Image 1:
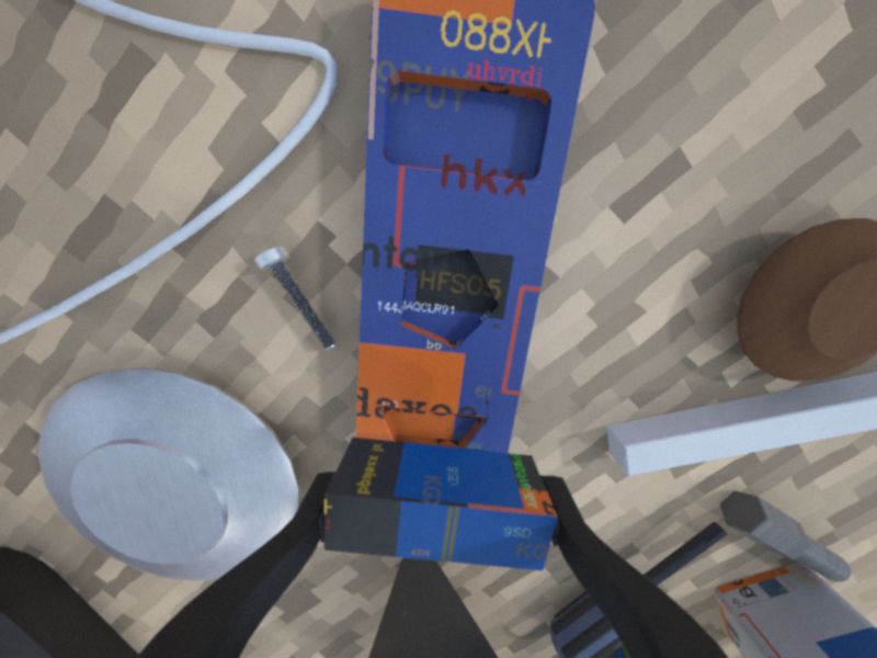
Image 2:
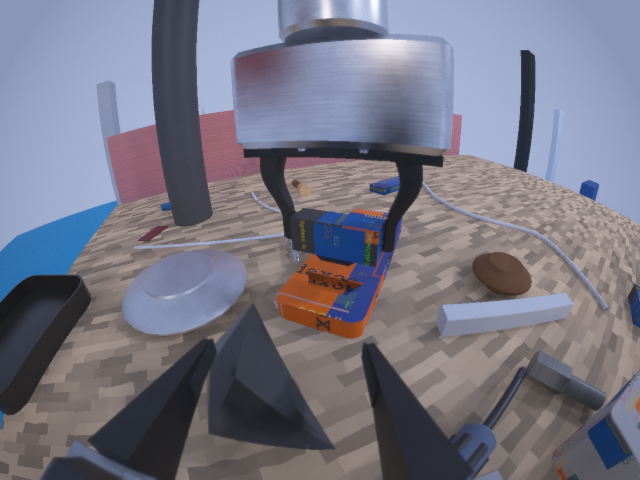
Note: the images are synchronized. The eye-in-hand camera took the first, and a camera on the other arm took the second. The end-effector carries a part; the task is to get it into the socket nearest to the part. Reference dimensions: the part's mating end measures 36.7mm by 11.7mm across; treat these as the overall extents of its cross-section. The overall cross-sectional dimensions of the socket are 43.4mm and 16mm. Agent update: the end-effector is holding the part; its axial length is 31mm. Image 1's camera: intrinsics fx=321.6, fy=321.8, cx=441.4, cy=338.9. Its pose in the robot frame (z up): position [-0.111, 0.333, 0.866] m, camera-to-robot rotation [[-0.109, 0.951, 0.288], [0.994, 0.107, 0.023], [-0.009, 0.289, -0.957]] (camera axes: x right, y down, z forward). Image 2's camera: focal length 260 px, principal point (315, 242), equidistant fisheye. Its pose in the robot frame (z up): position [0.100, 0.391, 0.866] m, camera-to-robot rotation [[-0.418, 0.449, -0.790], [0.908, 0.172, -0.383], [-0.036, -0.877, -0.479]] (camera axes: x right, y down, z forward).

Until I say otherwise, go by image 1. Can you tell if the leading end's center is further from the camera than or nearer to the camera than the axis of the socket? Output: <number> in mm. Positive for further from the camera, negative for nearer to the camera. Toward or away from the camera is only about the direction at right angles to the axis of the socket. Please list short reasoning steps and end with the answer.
Image 1: leading end at (440, 456), socket at (431, 430)
Image 2: leading end at (336, 259), socket at (330, 283)
Let g be the gap along the axis, d the offset away from image 1's camera, and s the offset to the right in image 1
s ≈ 3.8 mm
In image 1 it looks 8.6 mm out along the axis: 0.54 g + 0.84 d - 0.02 s = 8.6
In image 2 it looks 16.0 mm out along the axis: 0.79 g - 0.58 d - 0.19 s = 16.0
Solving: g = 19.5 mm, d = -2.2 mm
Answer: -2.2
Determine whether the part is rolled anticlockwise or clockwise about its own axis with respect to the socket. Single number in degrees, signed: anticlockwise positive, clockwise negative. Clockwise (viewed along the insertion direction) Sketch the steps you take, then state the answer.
Across its leading end, its midline runs from (400, 452) to (478, 460)
Matched to the socket, that would run from (400, 452) to (478, 460)
So it's rolled about 0°
Answer: 0
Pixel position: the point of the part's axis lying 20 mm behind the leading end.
(439, 501)
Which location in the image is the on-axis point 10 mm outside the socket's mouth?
(430, 445)
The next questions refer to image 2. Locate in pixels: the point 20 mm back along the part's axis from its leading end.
(337, 233)
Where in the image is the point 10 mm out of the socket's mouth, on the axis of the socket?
(330, 272)
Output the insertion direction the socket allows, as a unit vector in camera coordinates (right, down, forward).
[0.04, 0.88, 0.48]
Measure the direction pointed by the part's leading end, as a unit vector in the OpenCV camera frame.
[0.04, 0.88, 0.48]
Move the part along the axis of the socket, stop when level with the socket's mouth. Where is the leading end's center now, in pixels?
(336, 282)
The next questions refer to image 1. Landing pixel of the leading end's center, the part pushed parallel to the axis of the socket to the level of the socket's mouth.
(440, 425)
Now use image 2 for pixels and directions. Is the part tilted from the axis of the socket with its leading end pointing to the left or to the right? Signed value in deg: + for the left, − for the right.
0
